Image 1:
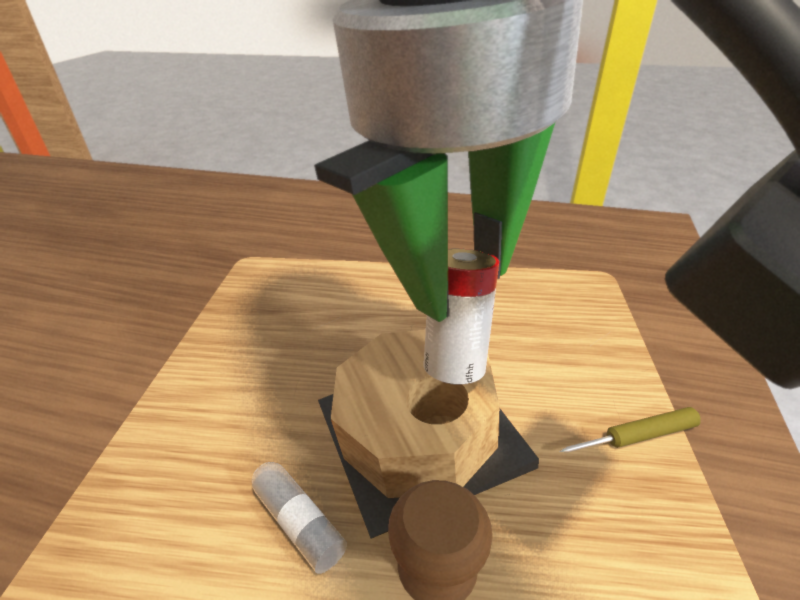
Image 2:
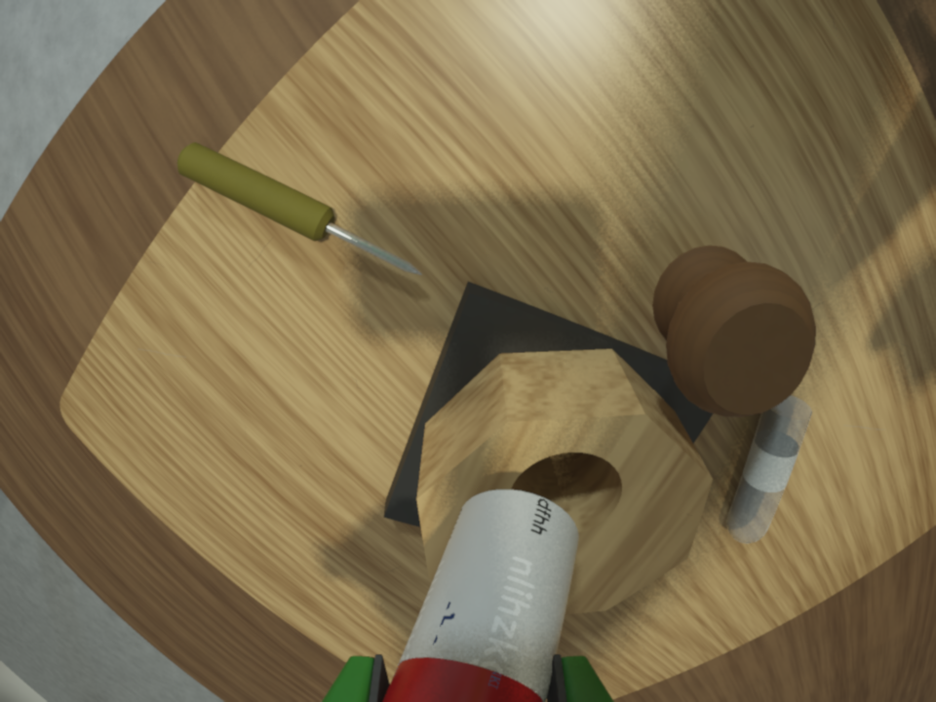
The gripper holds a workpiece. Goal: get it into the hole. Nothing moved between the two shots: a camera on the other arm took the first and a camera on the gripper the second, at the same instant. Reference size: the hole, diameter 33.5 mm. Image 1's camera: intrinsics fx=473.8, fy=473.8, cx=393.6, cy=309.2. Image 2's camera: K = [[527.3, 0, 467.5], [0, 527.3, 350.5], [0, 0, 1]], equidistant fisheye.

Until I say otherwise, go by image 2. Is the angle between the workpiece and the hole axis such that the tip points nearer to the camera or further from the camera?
nearer
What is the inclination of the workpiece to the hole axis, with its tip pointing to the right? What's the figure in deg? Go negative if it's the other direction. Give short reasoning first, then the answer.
Tip at (518, 530)
30 mm back along its center line: (490, 624)
If it were straight, that would be at (527, 622)
The difference has a component of 37.5 px to the left
At about 4.31 px/mm, that's 37.5 / 4.31 = 8.7 mm
Its back end leans asin(8.7 / 30) = 17° that way, so its tip points to the right
Final answer: 17
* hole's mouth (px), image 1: (437, 398)
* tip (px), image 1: (454, 367)
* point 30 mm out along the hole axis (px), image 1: (433, 360)
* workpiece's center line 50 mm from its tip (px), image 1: (462, 279)
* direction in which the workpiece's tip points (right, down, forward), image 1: [-0.03, 0.90, 0.43]
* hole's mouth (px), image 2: (566, 497)
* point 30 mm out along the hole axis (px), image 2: (582, 577)
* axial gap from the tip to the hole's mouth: 12.3 mm
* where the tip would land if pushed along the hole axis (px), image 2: (515, 499)
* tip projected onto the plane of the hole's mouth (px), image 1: (455, 382)
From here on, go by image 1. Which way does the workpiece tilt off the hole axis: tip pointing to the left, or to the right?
left
